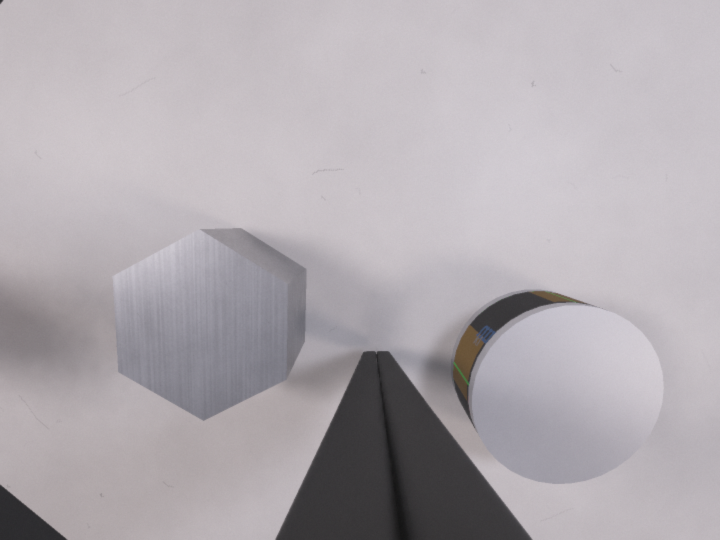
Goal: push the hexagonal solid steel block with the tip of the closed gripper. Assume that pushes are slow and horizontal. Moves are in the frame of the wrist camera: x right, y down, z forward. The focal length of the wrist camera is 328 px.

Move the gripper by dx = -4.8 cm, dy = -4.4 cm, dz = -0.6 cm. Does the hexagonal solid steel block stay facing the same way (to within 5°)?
No.

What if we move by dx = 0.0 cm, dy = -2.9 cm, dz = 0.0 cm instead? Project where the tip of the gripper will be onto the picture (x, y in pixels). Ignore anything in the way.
(376, 299)

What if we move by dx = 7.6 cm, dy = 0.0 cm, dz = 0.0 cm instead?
(521, 355)

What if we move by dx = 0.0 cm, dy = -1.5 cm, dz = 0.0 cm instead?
(376, 326)

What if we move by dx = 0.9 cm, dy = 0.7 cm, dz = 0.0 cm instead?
(394, 369)

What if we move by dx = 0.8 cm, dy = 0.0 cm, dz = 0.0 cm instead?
(391, 355)
